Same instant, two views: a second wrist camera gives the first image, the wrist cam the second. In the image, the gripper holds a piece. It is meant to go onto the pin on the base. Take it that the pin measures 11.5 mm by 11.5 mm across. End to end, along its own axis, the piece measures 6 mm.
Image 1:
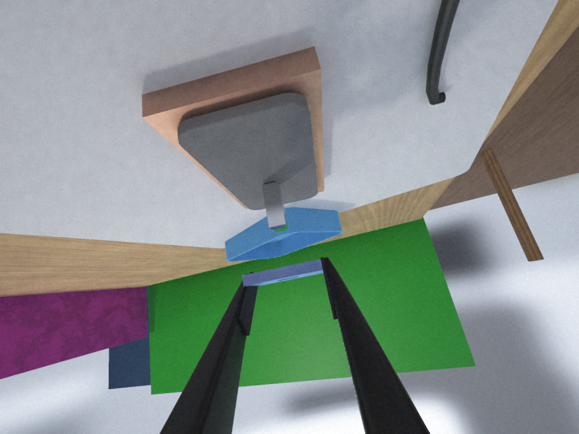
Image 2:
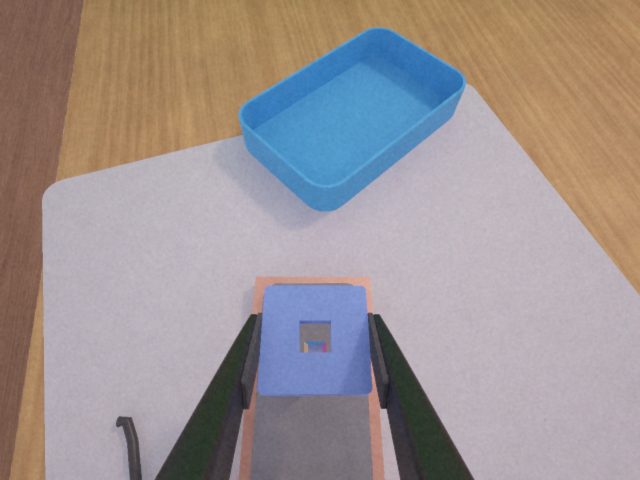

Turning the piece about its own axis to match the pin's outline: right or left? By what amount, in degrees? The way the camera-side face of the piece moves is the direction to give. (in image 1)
0 degrees
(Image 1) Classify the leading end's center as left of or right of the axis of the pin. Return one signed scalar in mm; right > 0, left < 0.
0
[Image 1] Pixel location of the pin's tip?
(279, 230)
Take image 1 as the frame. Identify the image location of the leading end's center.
(286, 269)
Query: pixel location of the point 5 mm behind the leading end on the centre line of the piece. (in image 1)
(287, 276)
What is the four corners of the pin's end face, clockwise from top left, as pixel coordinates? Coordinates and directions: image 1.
(273, 230), (283, 228), (285, 230), (275, 232)
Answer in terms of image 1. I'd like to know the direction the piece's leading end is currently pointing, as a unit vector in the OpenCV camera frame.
[-0.19, -0.94, 0.27]
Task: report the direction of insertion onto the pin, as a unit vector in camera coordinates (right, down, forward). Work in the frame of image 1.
[-0.19, -0.94, 0.27]
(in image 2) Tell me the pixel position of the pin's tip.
(315, 352)
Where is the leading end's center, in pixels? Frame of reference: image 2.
(315, 339)
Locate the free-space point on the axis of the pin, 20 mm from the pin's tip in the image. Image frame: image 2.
(315, 342)
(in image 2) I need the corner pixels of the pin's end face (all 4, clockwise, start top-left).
(307, 344), (322, 344), (322, 359), (307, 359)
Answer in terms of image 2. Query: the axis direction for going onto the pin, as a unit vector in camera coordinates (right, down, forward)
[-0.01, 0.48, 0.88]
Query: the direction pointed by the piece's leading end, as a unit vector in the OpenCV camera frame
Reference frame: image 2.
[-0.01, 0.47, 0.88]
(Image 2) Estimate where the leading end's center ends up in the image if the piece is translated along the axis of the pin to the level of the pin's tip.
(315, 352)
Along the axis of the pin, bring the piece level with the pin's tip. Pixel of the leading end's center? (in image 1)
(279, 230)
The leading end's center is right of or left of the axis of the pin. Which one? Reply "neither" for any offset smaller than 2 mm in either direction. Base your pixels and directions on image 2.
neither
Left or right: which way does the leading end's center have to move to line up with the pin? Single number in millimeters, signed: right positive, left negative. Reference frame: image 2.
0
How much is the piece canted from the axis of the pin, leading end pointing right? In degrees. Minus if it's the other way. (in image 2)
0
